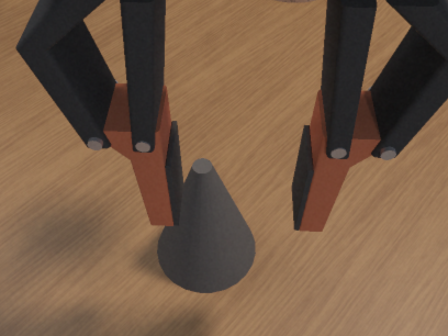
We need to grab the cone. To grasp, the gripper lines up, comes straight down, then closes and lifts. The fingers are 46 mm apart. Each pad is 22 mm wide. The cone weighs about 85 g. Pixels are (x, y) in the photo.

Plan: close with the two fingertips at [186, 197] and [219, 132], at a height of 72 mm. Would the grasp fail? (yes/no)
no
